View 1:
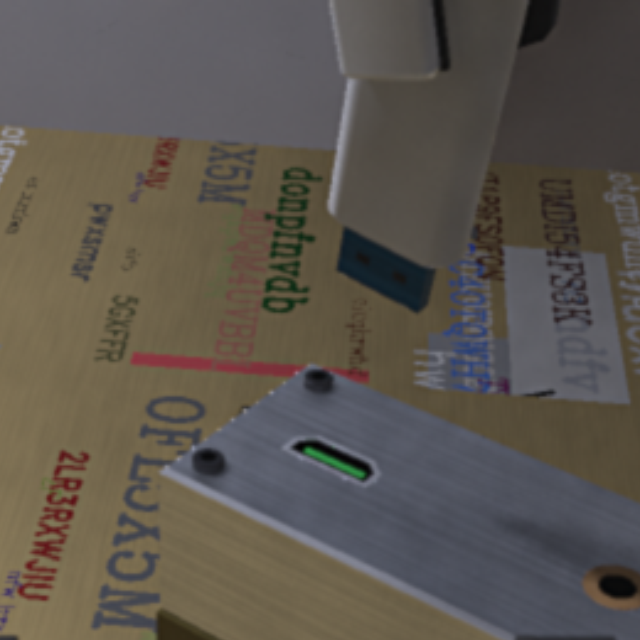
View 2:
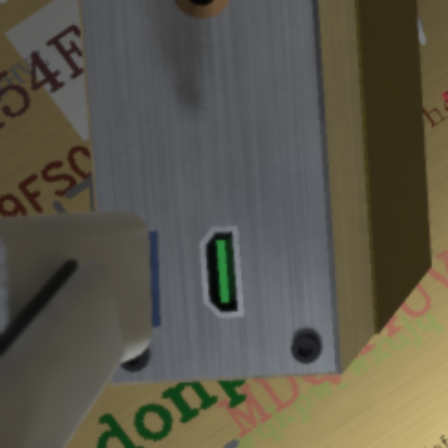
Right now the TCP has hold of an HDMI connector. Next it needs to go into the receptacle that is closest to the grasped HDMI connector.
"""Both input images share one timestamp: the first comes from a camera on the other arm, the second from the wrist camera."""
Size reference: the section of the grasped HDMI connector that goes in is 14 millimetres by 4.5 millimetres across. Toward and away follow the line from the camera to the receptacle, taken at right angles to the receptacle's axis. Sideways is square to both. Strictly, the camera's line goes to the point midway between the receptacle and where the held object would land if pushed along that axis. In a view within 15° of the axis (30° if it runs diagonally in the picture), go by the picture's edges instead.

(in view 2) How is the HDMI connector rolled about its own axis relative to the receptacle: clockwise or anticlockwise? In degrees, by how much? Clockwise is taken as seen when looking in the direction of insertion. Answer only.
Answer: Anticlockwise, 0.3°
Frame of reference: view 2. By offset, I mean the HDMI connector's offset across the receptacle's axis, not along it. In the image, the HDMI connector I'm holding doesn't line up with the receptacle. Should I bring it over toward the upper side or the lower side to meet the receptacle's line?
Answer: lower
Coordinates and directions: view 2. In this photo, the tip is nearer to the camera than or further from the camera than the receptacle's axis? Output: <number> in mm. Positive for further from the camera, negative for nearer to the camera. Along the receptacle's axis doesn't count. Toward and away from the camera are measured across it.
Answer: -3.0
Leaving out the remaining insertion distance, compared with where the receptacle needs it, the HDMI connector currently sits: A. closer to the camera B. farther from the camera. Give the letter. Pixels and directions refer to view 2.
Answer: A
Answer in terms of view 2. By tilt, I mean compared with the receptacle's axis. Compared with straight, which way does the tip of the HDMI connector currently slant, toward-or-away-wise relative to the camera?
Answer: Away from the camera
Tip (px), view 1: (384, 286)
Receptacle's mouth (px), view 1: (334, 458)
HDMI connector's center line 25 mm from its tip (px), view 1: (417, 125)
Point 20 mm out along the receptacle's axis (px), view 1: (344, 347)
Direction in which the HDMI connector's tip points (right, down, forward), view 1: [-0.11, 0.63, 0.77]
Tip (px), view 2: (143, 278)
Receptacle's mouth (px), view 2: (221, 272)
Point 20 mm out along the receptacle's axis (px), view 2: (177, 298)
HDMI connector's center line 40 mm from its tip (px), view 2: (14, 309)
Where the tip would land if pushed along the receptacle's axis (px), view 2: (220, 238)
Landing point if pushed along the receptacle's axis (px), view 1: (365, 473)
